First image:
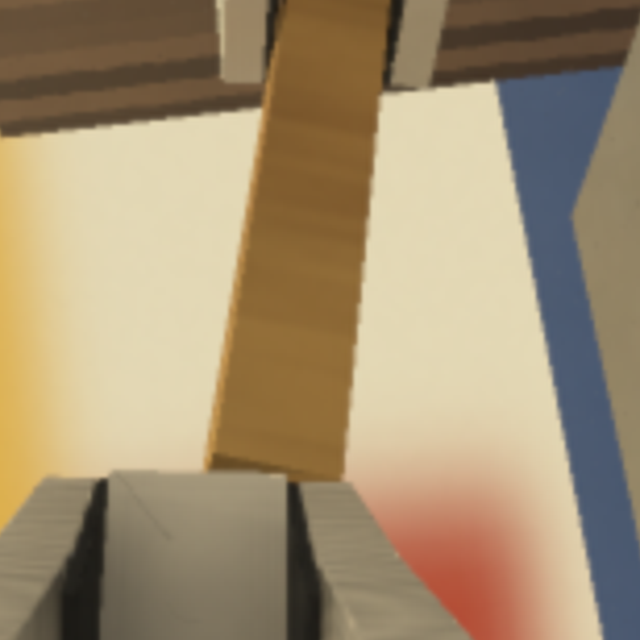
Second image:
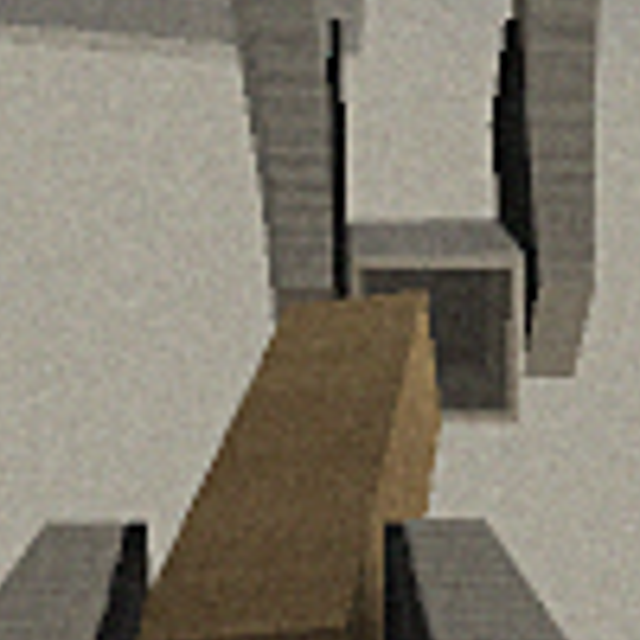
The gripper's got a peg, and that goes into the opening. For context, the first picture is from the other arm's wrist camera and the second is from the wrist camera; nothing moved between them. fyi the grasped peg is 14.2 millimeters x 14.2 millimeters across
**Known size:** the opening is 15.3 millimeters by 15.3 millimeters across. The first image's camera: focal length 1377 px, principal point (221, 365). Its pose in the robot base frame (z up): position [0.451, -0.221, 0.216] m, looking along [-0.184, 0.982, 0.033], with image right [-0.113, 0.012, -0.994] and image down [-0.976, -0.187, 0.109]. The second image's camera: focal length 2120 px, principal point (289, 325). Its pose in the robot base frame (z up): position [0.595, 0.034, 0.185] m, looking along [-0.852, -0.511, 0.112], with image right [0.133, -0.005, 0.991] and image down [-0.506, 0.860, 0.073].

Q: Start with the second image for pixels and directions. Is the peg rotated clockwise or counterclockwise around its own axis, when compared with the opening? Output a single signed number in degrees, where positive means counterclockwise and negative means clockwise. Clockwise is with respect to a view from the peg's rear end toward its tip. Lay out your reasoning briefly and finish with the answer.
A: Across its tip, its midline runs from (296, 371) to (432, 356)
Matched to the opening, that would run from (296, 362) to (433, 365)
So it's rolled about 7° counterclockwise
=> 7

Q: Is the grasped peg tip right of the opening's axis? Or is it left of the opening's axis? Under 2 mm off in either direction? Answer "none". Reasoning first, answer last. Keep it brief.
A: Tip at (364, 364), opening at (436, 342)
Gap along the axis ≈ 2.1 mm
Pushed straight in, it lands at (363, 360)
Its miss has a component of 72.7 px left
Scale that way ≈ 9.6 px/mm
Offset = 72.7 / 9.6 = 7.6 mm
=> Left

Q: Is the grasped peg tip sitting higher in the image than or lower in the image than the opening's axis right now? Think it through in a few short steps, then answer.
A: Tip at (364, 364), opening at (436, 342)
Gap along the axis ≈ 2.1 mm
Pushed straight in, it lands at (363, 360)
Its miss has a component of 18.5 px down in the image
Scale that way ≈ 9.44 px/mm
Offset = 18.5 / 9.44 = 2.0 mm
=> Lower

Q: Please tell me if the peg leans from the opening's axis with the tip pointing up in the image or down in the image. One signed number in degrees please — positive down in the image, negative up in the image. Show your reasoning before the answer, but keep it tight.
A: Tip at (364, 364)
50 mm back along its center line: (313, 531)
If it were straight, that would be at (388, 481)
The difference has a component of 52.0 px down in the image
At about 12.09 px/mm, that's 52.0 / 12.09 = 4.3 mm
Its rear end leans asin(4.3 / 50) = 5° that way, so its tip points up in the image
=> -5
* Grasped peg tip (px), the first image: (266, 497)
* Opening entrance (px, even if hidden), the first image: (197, 505)
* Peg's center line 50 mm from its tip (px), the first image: (310, 166)
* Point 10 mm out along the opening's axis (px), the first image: (199, 424)
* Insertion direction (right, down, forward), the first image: [-0.02, 0.87, -0.50]
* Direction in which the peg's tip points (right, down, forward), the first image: [-0.13, 0.81, -0.57]
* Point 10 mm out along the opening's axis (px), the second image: (443, 359)
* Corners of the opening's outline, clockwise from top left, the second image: (362, 269), (510, 268), (509, 413), (362, 414)
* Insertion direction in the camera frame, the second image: [0.00, -0.17, 0.99]
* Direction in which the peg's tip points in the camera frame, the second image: [0.12, -0.25, 0.96]
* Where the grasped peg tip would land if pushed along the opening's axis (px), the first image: (266, 514)
